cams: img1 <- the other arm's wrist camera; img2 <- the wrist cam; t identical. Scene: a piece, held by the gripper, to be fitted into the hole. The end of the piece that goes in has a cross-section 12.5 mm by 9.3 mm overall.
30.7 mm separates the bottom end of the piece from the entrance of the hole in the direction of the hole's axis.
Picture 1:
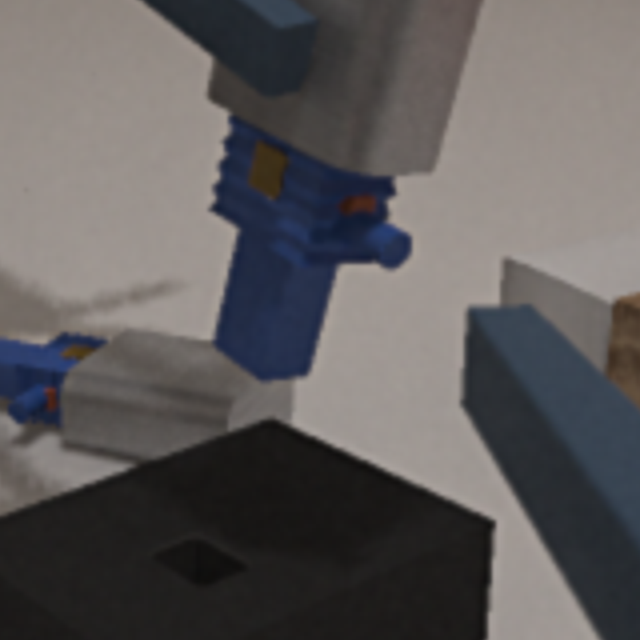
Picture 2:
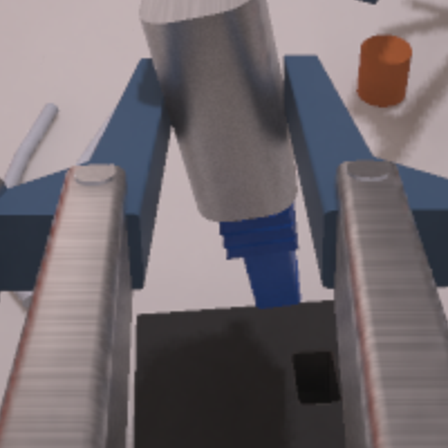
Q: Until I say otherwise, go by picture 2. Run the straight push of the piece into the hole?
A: No. Tilt the piece's tail end 11° right and 7° closer to the camera, pivoting on its leading end. Turn it 4° counterclockwise, as seen from its tail end. Shift the piece 9.0 mm right and 2.5 mm closer to the camera. Then guide it straight in.
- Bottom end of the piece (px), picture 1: (260, 361)
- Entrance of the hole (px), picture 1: (199, 558)
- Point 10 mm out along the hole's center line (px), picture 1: (198, 499)
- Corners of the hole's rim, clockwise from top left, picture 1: (148, 552), (197, 533), (251, 564), (201, 586)
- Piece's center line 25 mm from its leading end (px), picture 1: (301, 193)
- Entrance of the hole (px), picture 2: (315, 376)
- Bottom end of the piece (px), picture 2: (277, 284)
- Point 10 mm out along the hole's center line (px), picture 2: (317, 352)
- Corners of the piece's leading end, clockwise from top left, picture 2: (256, 267), (296, 261), (300, 303), (257, 309)
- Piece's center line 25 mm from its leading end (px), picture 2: (255, 193)
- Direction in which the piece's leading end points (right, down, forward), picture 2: [0.23, 0.82, 0.53]
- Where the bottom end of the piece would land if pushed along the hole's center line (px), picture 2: (277, 362)
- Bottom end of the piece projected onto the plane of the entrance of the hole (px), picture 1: (260, 550)
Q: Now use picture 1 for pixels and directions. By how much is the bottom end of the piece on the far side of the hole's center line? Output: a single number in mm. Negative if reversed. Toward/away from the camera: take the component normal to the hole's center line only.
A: 2.3
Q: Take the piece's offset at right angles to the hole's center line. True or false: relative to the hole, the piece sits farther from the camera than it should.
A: True
